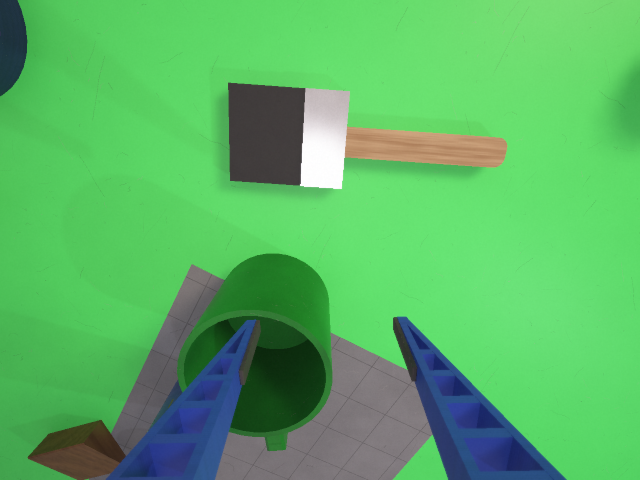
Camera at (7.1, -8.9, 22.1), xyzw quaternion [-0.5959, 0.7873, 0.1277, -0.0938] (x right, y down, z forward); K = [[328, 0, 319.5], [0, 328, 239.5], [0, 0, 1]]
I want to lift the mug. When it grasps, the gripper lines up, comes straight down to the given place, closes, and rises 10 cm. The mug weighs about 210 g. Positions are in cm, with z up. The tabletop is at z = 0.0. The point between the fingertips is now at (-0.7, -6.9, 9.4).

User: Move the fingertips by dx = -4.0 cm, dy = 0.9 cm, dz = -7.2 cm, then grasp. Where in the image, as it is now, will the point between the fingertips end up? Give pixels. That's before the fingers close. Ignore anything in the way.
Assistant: (328, 317)

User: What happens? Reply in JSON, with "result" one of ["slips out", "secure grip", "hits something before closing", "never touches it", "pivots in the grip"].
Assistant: {"result": "secure grip"}

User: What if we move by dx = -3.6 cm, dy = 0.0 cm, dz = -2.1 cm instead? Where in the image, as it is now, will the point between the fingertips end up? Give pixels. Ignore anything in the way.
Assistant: (343, 359)

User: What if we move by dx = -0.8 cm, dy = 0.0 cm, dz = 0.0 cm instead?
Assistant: (329, 338)

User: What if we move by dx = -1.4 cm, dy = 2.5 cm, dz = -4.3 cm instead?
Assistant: (290, 313)

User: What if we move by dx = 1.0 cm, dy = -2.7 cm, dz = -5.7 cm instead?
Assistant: (364, 246)
